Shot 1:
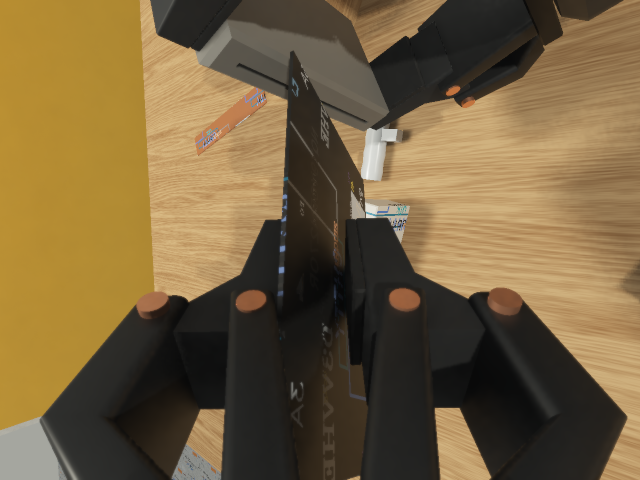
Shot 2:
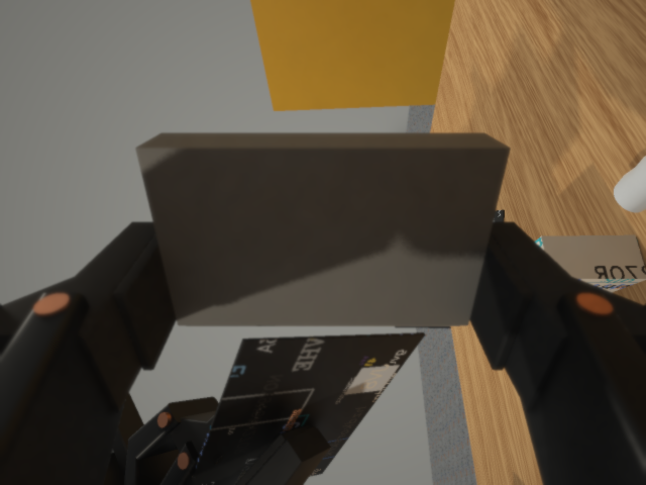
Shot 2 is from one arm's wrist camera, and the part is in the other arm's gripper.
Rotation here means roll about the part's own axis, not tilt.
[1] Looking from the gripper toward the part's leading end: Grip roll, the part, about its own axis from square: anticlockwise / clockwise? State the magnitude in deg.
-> anticlockwise, 22°
